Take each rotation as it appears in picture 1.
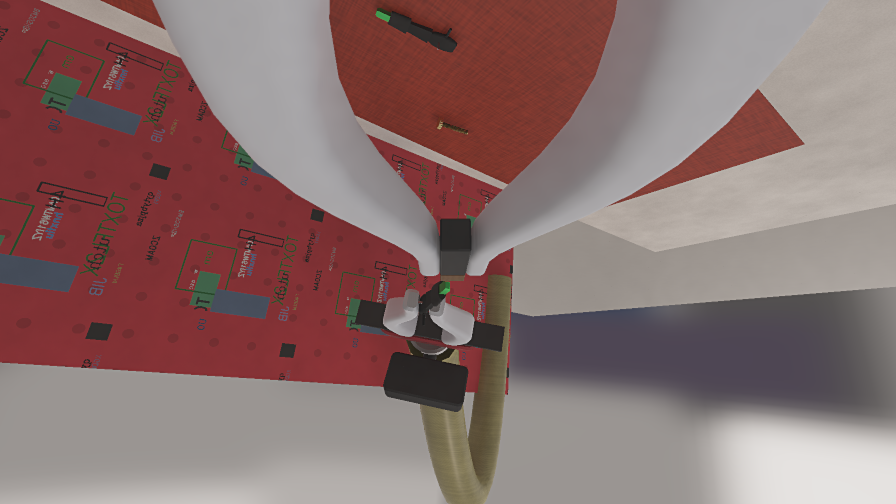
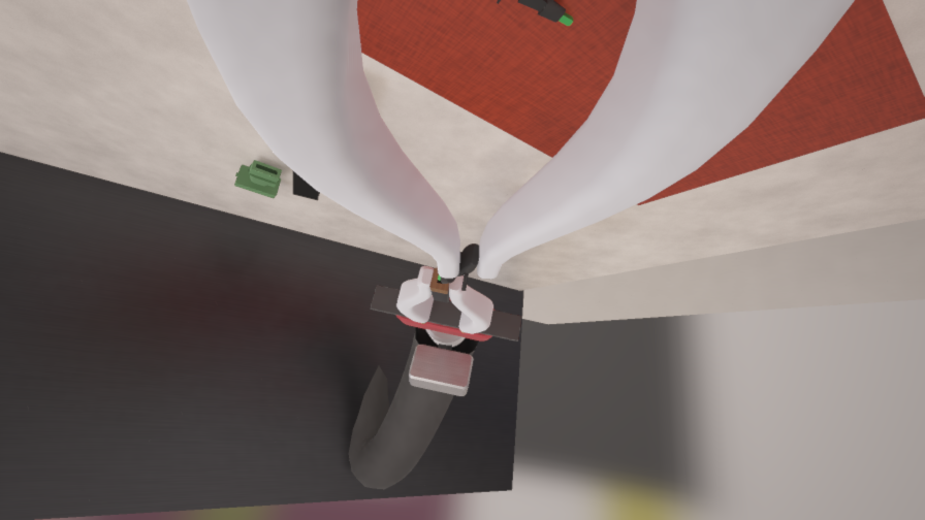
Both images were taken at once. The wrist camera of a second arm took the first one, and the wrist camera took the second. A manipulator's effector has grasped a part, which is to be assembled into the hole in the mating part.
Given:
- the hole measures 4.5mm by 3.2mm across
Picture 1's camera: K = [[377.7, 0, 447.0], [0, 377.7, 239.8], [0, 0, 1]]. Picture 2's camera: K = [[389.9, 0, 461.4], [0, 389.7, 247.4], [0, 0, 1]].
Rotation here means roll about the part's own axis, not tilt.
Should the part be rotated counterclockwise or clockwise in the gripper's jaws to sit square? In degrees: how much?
Clockwise, 9 deg
